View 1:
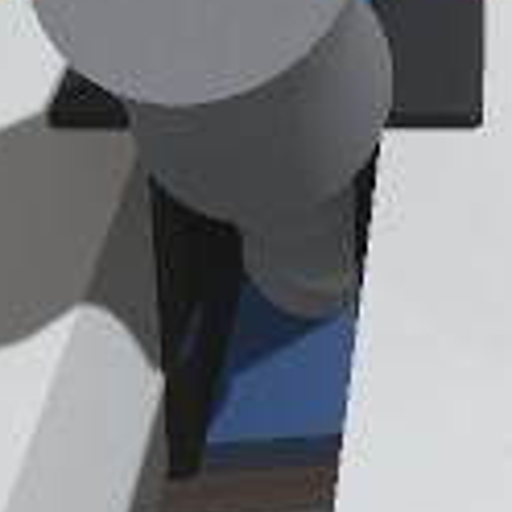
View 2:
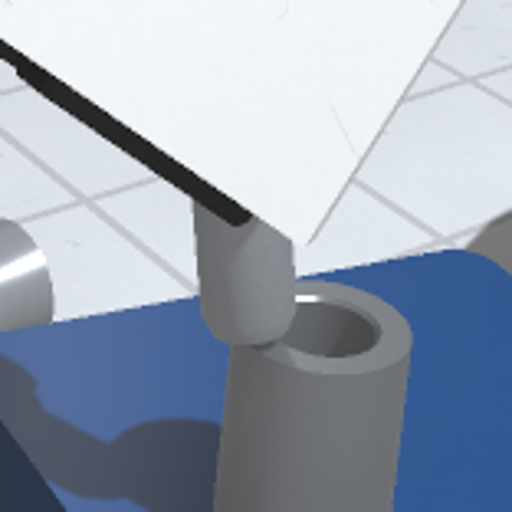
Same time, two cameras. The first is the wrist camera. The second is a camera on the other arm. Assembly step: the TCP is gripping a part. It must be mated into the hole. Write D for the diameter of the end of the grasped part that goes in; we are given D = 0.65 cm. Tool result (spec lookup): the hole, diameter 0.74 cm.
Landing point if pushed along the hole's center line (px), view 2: (249, 337)
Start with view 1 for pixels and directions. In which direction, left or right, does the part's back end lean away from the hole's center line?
Left
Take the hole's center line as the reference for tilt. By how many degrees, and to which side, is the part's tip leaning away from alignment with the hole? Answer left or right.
8 degrees, right
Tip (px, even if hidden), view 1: (333, 248)
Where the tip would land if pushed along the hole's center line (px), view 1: (332, 251)
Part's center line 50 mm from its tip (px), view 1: (234, 26)
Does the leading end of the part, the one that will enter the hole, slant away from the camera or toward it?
away
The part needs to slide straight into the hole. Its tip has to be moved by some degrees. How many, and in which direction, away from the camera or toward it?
8 degrees, toward the camera.
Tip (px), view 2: (250, 328)
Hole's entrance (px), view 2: (322, 325)
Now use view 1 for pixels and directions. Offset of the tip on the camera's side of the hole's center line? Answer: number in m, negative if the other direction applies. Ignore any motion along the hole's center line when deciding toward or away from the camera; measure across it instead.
0.0054
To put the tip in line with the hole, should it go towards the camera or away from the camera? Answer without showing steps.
Away
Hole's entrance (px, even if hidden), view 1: (333, 174)
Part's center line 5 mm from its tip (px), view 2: (244, 255)
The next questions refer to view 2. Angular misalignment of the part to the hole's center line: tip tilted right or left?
Right
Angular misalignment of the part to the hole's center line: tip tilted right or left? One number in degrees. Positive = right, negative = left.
10
